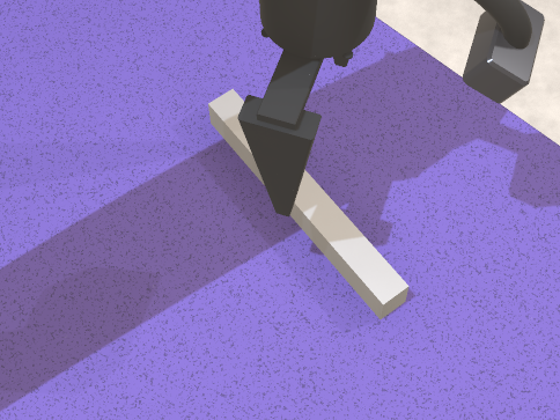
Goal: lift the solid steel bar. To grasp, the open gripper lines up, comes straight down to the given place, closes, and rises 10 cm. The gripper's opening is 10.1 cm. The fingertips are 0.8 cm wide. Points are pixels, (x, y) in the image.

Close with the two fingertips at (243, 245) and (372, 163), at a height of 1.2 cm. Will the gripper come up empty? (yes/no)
no
